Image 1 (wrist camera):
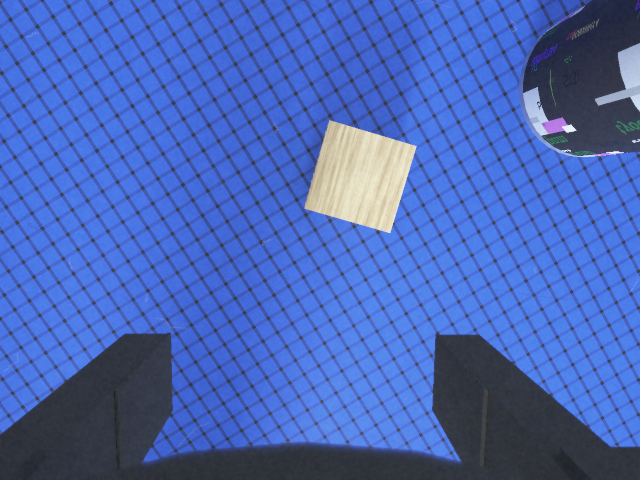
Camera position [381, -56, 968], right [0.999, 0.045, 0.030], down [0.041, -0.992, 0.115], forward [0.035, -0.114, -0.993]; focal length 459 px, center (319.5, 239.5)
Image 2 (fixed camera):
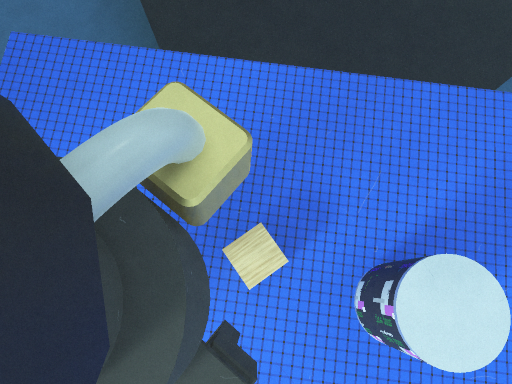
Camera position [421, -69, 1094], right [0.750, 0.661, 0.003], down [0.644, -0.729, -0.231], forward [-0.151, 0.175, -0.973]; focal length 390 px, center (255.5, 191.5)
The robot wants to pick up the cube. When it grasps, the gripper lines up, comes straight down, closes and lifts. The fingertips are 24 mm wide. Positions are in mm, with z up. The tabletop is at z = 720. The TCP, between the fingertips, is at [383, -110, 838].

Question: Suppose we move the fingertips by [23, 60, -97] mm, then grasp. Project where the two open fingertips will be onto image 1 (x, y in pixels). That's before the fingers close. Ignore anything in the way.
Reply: [277, 177] and [433, 179]

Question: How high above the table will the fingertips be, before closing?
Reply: 21 mm

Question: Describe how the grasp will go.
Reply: It's held firmly, and lifts cleanly.
